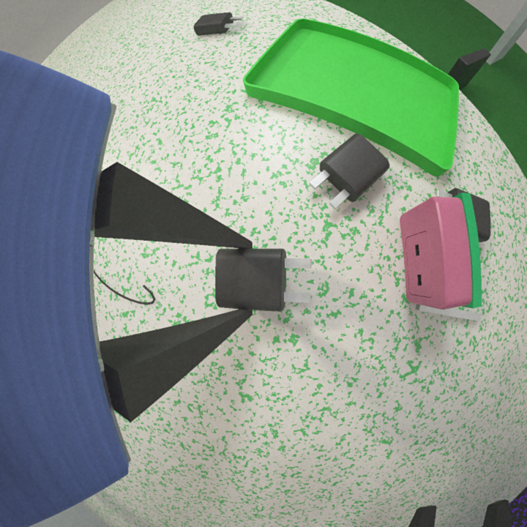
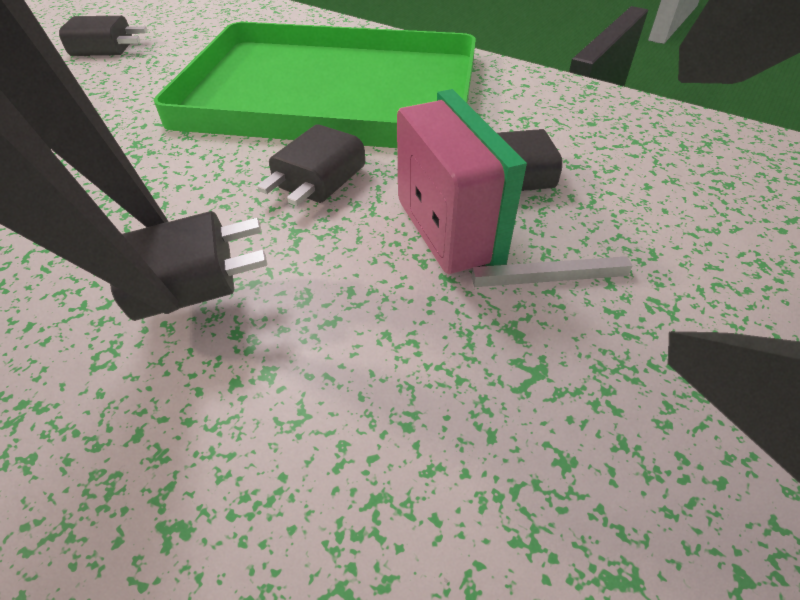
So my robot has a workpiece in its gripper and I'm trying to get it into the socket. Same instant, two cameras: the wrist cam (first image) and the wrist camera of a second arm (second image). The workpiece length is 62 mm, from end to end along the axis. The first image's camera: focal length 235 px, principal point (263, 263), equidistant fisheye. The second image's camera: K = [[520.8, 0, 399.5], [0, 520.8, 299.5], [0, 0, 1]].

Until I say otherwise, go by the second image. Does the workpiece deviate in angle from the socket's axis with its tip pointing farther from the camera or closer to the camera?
closer
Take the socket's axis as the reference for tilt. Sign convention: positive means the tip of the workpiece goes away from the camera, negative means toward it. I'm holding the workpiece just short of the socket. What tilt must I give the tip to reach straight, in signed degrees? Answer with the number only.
8
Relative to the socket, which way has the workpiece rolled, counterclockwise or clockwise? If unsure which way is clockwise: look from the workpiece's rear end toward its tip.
clockwise
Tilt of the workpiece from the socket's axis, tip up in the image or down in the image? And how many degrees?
up, 1°
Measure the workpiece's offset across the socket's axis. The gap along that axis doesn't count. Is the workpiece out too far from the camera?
No
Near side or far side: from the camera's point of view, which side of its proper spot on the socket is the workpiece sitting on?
Near side
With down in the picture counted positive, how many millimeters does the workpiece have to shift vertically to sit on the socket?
2.4 mm
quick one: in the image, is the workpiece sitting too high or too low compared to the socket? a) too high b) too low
a
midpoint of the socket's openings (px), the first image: (418, 265)
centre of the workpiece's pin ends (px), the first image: (311, 280)
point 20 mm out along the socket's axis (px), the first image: (395, 267)
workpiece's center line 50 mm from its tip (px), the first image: (237, 278)
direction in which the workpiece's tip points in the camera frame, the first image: [0.97, 0.02, -0.22]
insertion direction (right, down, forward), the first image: [0.99, -0.07, -0.12]
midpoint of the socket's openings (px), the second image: (426, 206)
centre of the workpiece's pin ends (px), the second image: (262, 240)
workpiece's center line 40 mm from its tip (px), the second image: (174, 264)
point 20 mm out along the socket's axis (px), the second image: (389, 215)
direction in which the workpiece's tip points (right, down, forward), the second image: [0.96, -0.27, 0.11]
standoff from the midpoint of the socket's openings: 82.9 mm
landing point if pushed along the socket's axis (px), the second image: (430, 200)
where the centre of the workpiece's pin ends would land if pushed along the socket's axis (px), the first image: (423, 271)
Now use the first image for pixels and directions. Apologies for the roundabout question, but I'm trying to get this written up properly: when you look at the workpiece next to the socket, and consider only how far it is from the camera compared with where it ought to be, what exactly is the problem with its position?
It's too close to the camera
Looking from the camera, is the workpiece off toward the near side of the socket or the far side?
Near side
